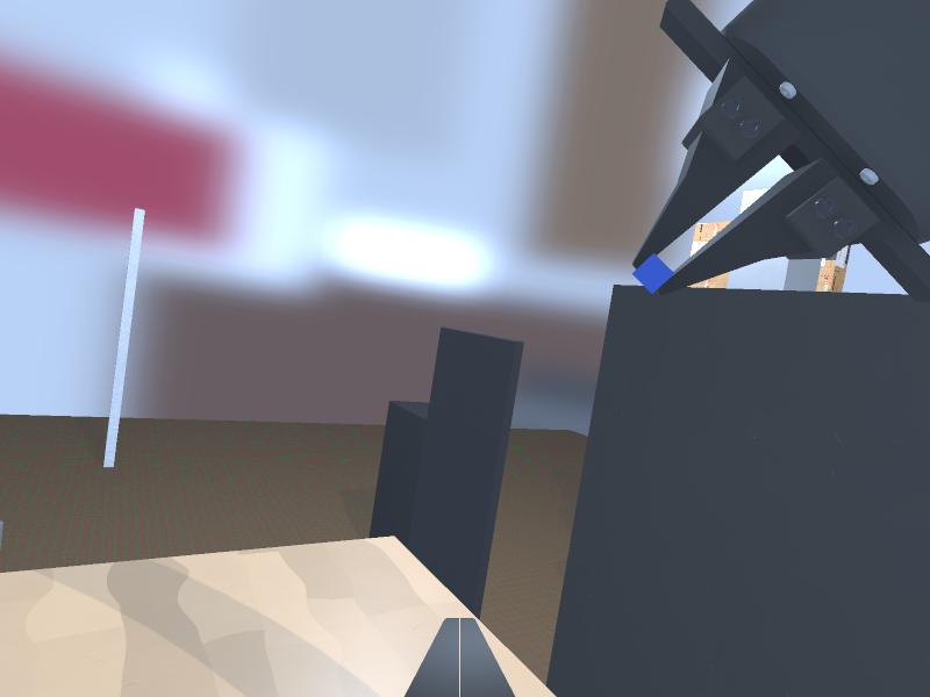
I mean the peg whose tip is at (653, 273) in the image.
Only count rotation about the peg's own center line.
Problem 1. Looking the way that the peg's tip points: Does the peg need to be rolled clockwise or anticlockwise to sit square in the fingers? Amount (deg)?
3.5 deg anticlockwise
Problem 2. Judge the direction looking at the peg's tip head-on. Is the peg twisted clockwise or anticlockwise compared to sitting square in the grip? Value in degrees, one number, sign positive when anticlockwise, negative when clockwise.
3.5
